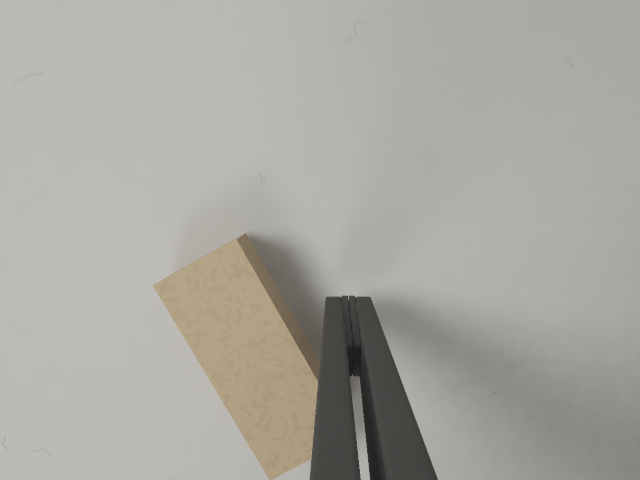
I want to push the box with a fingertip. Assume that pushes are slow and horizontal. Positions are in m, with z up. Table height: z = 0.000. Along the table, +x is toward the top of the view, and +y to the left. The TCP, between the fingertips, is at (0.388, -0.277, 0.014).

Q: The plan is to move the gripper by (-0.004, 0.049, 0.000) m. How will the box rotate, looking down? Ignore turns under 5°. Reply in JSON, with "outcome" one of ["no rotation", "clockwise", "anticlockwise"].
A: {"outcome": "anticlockwise"}

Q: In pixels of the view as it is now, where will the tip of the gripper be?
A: (205, 319)

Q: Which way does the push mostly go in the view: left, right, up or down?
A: left

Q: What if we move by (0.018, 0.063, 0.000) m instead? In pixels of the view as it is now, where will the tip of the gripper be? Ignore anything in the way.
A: (164, 258)

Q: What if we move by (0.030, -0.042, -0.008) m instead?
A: (465, 221)
